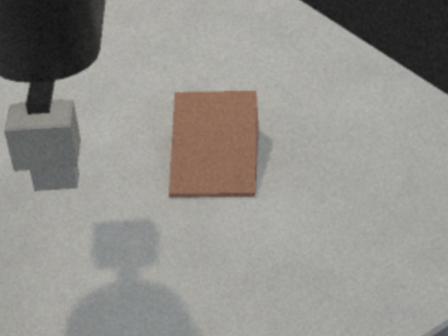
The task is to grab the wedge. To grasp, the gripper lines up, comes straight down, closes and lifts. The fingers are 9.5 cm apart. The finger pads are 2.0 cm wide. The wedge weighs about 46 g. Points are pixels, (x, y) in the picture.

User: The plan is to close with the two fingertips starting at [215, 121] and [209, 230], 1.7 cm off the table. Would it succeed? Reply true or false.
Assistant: false
